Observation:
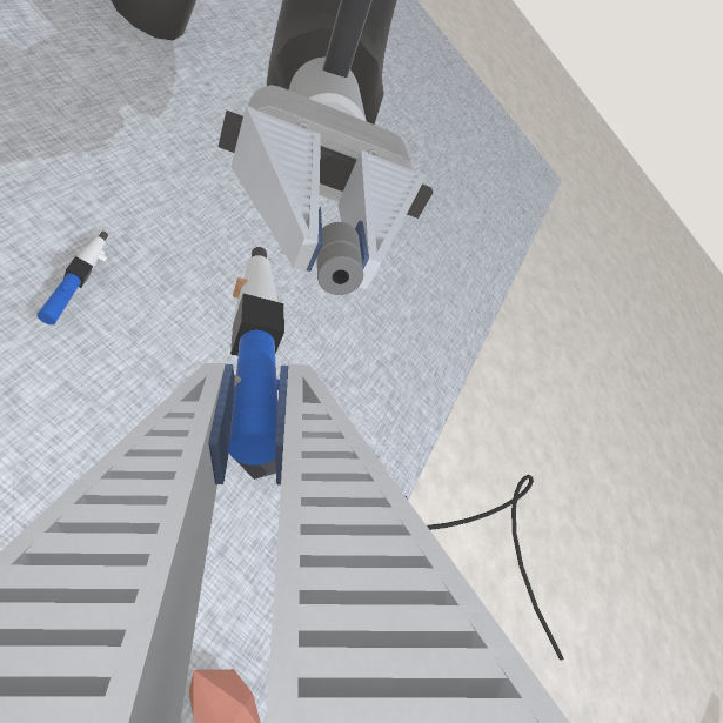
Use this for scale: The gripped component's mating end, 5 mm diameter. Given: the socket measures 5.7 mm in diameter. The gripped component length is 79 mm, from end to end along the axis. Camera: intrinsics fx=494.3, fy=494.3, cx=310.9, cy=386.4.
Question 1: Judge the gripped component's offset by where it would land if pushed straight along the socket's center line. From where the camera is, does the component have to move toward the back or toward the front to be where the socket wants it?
back
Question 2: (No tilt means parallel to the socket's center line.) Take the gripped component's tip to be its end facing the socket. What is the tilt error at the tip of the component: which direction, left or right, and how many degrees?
Left, 3°
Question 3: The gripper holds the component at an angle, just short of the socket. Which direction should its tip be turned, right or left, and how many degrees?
Right, 3 degrees
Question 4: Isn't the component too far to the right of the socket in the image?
No
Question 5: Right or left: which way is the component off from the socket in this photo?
It's off to the left.
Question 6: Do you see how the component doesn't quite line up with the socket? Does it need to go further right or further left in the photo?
It needs to go further right.
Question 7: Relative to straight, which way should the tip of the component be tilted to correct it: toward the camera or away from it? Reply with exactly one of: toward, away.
toward
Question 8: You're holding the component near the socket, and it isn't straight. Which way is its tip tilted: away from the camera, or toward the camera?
away
